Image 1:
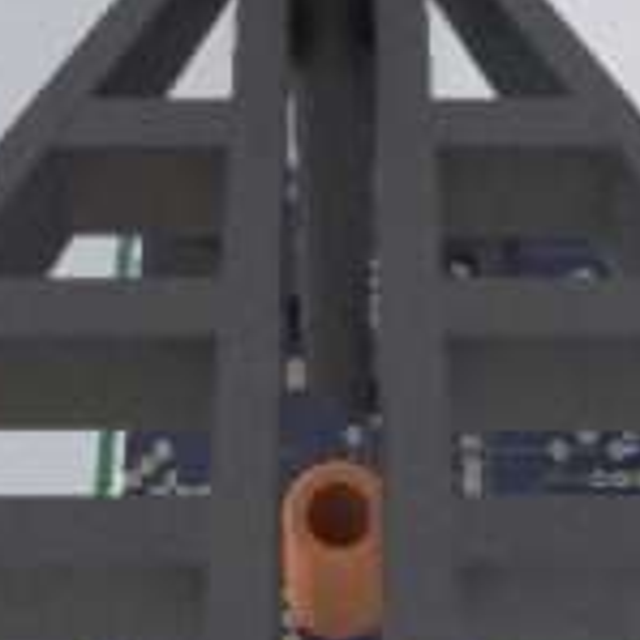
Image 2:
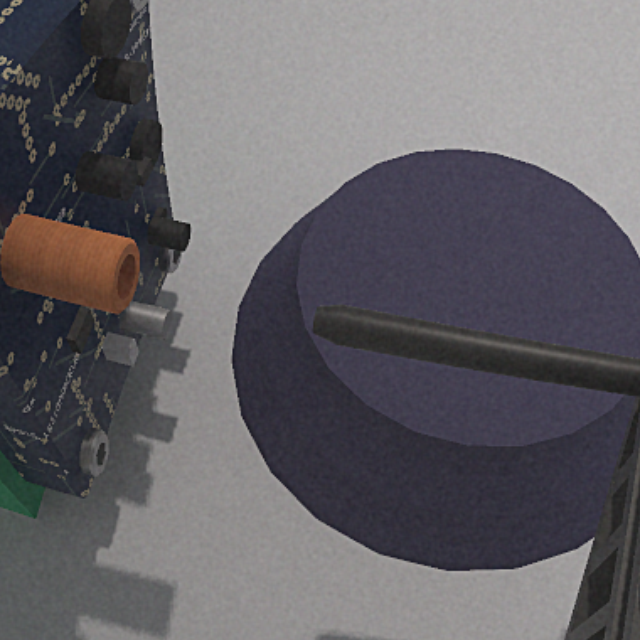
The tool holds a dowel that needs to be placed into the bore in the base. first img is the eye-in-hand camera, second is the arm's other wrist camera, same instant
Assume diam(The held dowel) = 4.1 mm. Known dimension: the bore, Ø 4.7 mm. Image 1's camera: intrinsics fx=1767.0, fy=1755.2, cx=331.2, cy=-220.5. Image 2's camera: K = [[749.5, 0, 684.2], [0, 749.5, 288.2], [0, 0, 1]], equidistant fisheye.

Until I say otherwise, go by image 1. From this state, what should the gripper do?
It's lined up and straight, so guide it straight in.
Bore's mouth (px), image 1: (339, 514)
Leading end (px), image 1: (337, 386)
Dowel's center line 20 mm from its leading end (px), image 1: (334, 220)
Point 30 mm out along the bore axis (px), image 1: (340, 317)
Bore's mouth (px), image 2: (126, 276)
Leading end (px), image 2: (315, 319)
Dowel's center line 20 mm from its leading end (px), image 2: (509, 355)
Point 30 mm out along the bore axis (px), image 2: (399, 336)
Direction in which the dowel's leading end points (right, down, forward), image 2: [-0.93, -0.19, -0.33]
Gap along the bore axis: 21 mm
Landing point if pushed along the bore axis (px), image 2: (125, 277)
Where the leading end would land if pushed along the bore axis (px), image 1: (336, 518)
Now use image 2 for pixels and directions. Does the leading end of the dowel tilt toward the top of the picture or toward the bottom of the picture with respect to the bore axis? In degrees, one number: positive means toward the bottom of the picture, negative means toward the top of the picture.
+1
